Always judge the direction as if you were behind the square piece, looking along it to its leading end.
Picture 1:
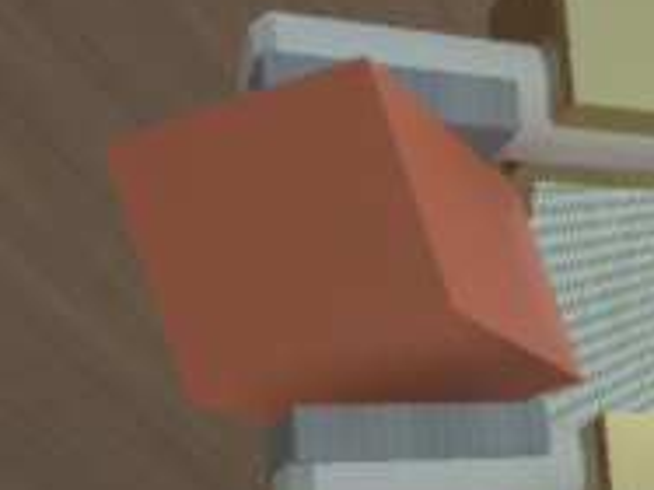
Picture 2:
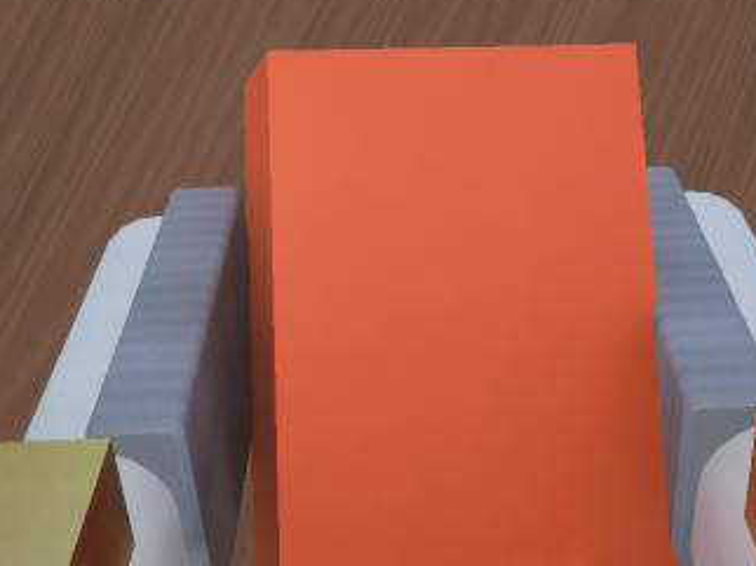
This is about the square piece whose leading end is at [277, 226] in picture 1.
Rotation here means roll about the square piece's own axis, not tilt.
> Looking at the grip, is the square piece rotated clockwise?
Yes
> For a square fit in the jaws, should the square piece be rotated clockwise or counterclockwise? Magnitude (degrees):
Counterclockwise, 14°
